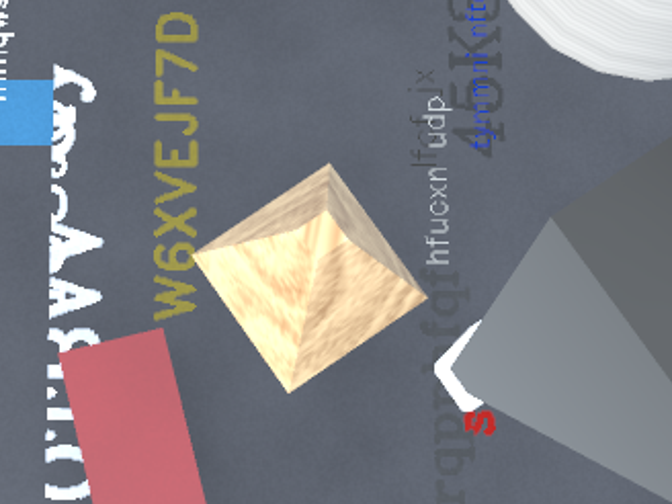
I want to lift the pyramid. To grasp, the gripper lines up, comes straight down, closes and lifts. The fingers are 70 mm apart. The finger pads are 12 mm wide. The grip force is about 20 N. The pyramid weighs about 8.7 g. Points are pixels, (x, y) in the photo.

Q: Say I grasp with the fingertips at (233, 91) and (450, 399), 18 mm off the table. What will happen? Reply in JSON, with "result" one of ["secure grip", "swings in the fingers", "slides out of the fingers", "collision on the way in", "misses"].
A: {"result": "secure grip"}
